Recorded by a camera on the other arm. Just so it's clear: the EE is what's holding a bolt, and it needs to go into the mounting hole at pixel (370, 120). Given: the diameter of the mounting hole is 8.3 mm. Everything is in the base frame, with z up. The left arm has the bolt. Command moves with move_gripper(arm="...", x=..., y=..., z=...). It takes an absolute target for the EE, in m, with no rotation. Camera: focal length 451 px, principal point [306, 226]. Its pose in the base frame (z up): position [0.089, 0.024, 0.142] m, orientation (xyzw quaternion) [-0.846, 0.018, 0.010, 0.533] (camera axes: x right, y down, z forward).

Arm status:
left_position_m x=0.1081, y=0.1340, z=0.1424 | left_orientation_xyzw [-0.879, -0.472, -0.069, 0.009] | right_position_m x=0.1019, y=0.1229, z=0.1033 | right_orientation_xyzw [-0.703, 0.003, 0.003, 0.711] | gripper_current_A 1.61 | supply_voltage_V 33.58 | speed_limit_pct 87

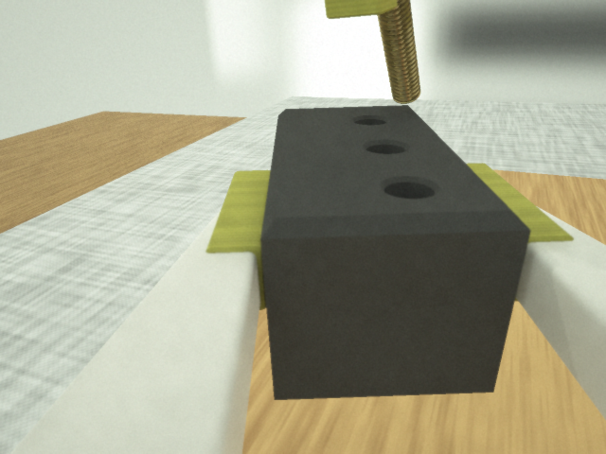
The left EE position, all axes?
x=0.1081, y=0.1340, z=0.1424
